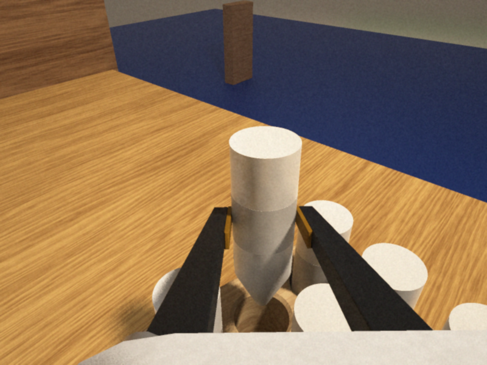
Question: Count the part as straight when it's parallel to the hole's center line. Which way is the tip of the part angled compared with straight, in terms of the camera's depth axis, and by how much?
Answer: Toward the camera, 1.9°
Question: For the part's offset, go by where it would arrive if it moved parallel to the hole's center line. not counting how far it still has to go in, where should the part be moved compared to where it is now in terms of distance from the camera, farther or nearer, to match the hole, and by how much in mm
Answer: farther, 1 mm
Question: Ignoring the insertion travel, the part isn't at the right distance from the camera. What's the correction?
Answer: Move it farther from the camera.
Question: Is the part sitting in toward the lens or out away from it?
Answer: in
